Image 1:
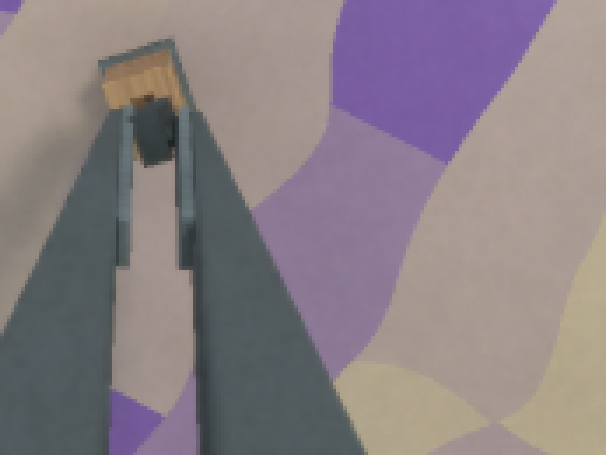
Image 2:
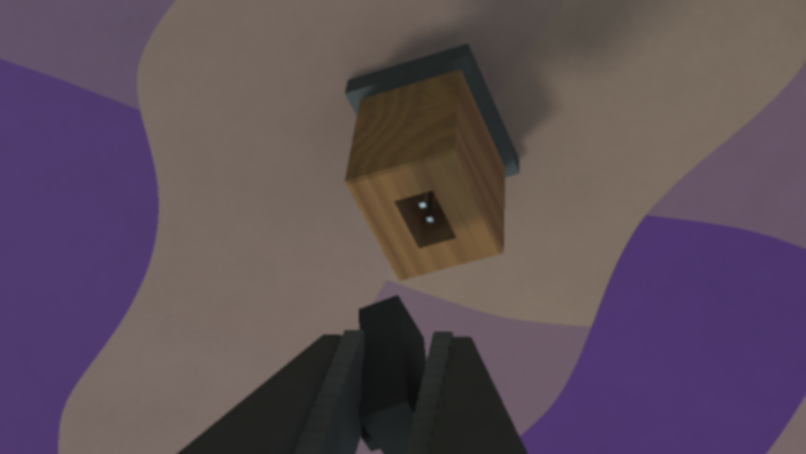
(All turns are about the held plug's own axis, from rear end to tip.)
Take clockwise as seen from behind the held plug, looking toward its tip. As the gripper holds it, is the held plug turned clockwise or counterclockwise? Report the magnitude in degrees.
counterclockwise, 20 degrees

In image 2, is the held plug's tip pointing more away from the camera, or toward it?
away

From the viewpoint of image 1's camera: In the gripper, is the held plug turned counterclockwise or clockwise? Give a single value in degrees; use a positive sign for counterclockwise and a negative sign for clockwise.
20

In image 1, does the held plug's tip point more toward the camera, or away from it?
away
